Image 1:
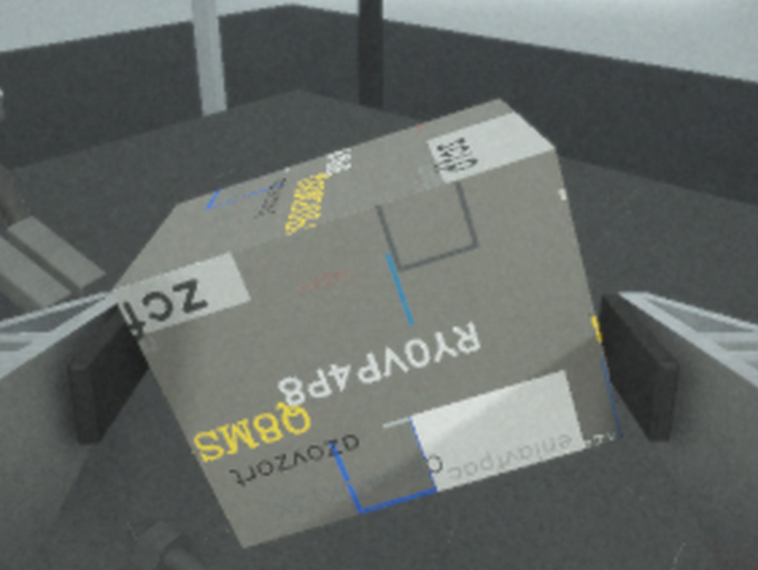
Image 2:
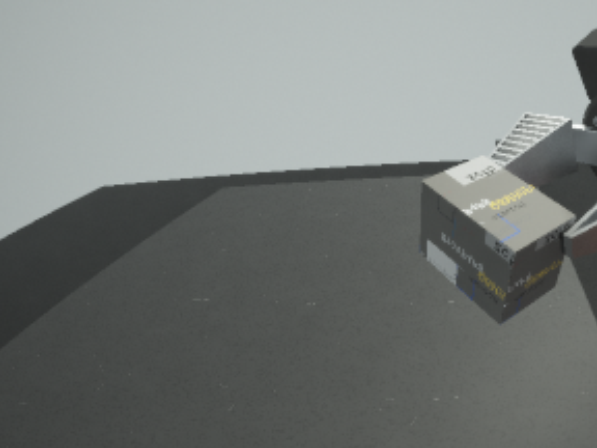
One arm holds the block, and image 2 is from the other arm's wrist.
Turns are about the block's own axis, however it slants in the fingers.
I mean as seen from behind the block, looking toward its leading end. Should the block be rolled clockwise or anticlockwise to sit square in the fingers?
clockwise

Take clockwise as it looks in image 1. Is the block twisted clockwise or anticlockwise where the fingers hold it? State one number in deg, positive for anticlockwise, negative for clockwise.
+18

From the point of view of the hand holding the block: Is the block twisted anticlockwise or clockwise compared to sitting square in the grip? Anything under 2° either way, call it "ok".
anticlockwise

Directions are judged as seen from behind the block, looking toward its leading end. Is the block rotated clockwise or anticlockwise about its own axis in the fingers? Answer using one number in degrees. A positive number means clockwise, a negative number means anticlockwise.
-18
